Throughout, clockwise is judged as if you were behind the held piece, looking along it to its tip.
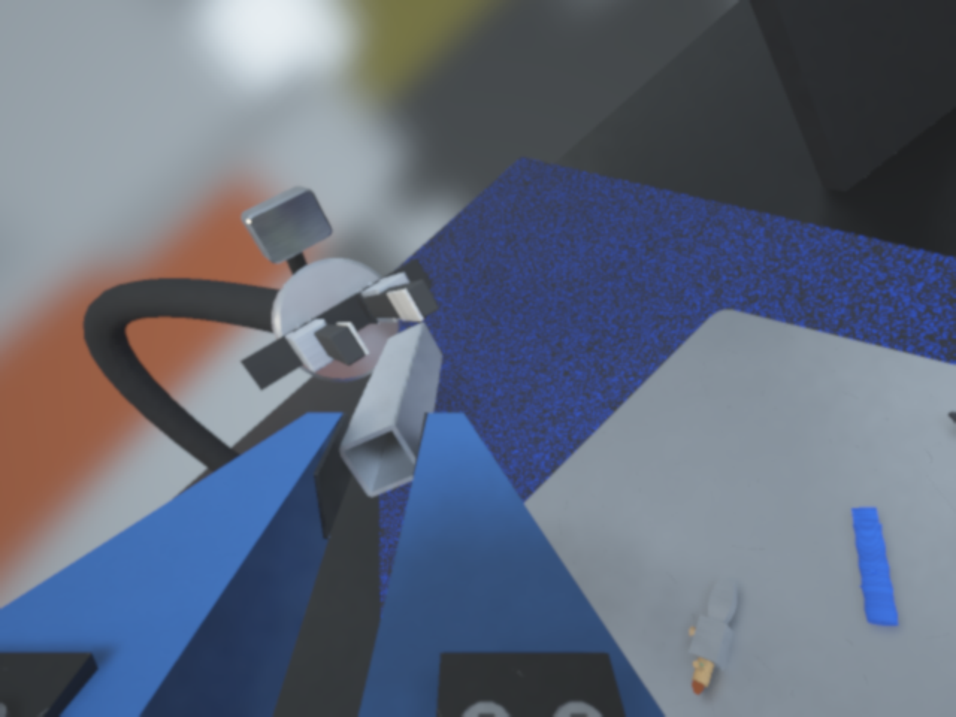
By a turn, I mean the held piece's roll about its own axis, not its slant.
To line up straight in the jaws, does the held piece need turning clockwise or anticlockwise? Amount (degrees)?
26° clockwise
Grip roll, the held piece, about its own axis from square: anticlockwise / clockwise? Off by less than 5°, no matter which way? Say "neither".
anticlockwise
